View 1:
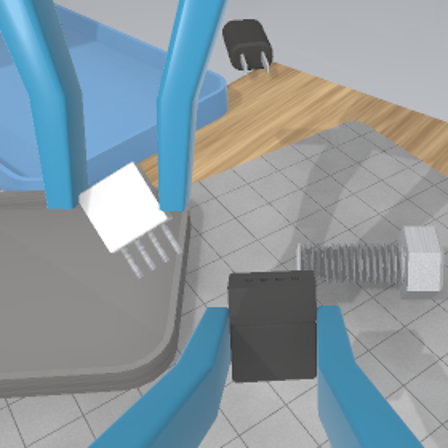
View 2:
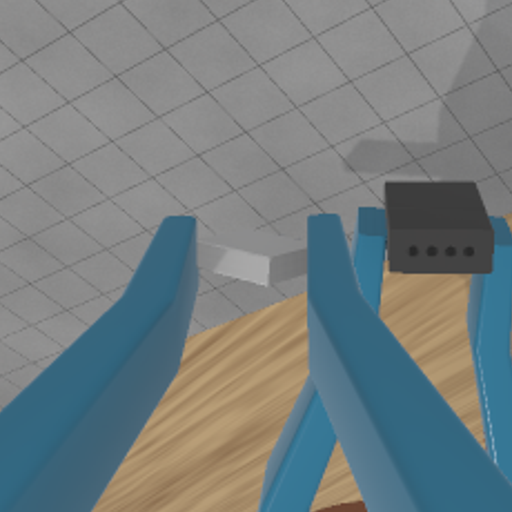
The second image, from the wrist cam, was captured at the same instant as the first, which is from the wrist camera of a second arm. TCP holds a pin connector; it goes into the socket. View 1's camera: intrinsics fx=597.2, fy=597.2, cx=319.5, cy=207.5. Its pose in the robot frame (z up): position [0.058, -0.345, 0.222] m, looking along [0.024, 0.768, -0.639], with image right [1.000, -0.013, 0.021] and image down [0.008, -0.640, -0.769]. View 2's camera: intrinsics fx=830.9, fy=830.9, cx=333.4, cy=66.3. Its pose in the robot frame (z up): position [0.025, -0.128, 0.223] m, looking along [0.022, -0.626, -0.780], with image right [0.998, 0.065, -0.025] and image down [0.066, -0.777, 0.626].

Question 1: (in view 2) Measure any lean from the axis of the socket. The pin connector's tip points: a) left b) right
b
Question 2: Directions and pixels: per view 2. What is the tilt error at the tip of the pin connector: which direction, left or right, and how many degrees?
Right, 28°
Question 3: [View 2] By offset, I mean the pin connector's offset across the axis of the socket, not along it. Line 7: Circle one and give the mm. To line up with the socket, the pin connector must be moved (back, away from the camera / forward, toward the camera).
Back, away from the camera, 5 mm
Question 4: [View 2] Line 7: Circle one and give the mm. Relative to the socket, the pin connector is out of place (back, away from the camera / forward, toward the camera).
Forward, toward the camera, 5 mm
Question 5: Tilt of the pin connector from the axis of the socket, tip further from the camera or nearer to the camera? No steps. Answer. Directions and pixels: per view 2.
Further
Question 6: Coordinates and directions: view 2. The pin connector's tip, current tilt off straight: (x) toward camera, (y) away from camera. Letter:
y
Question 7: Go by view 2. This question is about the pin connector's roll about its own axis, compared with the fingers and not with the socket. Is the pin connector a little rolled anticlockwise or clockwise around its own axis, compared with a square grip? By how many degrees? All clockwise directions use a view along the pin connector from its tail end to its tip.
Clockwise, 7°
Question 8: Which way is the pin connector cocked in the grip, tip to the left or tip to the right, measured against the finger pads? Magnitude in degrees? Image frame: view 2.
Right, 32°
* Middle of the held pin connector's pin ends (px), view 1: (160, 265)
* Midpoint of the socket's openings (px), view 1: (271, 278)
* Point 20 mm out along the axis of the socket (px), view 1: (269, 193)
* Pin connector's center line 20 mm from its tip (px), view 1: (114, 190)
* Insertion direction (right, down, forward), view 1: [0.01, 0.96, 0.27]
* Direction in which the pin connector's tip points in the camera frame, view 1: [0.52, 0.85, 0.01]
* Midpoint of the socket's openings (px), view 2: (441, 251)
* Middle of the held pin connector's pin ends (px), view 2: (306, 242)
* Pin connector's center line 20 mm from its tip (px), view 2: (240, 259)
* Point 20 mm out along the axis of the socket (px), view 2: (454, 308)
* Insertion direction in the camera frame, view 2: [0.02, -0.25, 0.97]
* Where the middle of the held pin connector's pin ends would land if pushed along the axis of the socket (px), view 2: (307, 235)
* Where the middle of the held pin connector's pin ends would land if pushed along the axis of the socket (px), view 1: (161, 278)
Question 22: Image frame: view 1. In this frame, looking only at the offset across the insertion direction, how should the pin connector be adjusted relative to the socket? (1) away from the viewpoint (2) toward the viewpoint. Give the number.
2
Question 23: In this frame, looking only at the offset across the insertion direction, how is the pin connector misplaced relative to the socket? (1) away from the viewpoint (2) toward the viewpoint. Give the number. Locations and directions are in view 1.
1
